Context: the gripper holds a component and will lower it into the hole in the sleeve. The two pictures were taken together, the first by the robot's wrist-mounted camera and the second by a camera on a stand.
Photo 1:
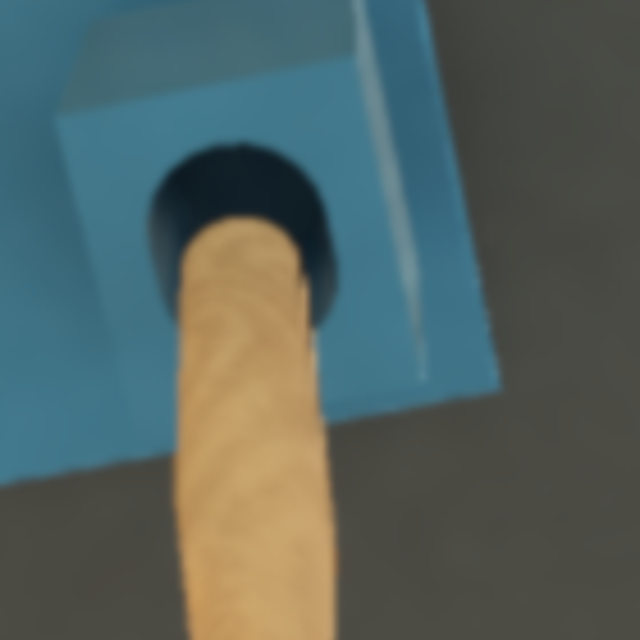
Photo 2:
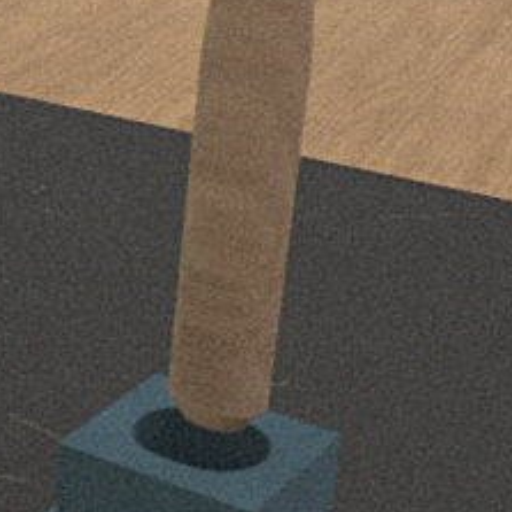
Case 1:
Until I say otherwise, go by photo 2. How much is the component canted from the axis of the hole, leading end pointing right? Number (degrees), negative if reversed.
-1
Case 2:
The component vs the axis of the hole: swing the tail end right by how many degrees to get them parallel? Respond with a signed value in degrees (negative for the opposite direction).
-1
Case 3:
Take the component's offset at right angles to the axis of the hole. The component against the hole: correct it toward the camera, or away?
away
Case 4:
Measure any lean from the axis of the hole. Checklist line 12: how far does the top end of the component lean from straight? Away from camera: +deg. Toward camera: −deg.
3°
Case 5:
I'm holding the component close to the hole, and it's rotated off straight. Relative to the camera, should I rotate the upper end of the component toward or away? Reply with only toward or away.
toward
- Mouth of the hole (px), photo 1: [242, 252]
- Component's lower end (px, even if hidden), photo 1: [246, 285]
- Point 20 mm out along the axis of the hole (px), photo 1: [234, 323]
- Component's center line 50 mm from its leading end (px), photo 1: [254, 483]
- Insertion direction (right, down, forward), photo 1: [0.04, -0.39, 0.92]
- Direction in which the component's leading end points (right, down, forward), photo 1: [-0.01, -0.38, 0.93]
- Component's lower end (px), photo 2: [214, 419]
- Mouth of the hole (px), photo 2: [201, 438]
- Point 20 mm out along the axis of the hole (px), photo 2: [211, 327]
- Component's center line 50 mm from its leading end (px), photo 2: [249, 115]
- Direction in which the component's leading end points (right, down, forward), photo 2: [-0.07, 0.89, 0.45]
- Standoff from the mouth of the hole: 4.2 mm
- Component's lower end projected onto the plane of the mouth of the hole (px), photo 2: [212, 441]
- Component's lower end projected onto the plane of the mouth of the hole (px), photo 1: [247, 271]
